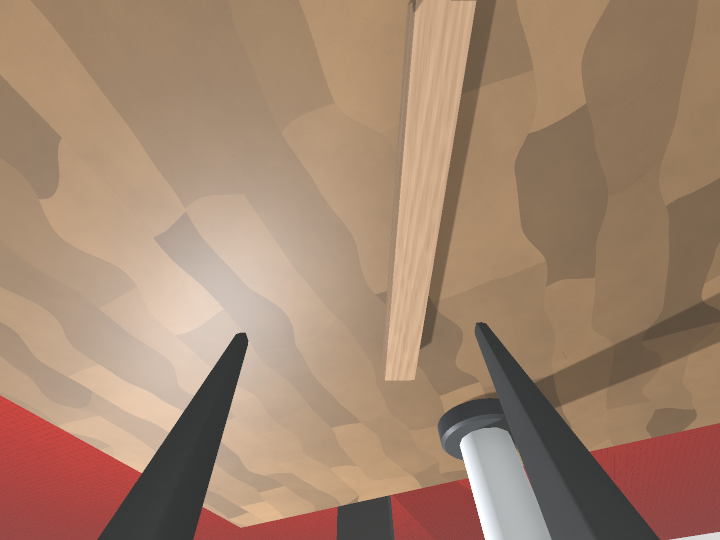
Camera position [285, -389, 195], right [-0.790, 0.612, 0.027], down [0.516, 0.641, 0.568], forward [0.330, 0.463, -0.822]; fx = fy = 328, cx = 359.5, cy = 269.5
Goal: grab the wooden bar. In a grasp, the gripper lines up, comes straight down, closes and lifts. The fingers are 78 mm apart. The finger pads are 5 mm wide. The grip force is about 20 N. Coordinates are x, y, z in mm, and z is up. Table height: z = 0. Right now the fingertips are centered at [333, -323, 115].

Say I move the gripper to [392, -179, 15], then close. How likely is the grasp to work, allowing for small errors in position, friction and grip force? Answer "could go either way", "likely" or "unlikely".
could go either way

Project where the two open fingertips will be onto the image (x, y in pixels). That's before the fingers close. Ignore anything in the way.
[359, 373] and [450, 369]

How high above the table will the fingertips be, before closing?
15 mm

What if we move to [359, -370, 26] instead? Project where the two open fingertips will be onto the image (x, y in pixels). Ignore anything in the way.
[188, 184] and [337, 178]

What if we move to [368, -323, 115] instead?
[184, 378] and [391, 369]

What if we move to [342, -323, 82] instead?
[252, 289] and [431, 282]

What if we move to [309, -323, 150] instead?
[277, 401] and [618, 386]

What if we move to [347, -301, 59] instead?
[288, 293] and [436, 287]

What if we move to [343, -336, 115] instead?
[196, 329] and [429, 319]
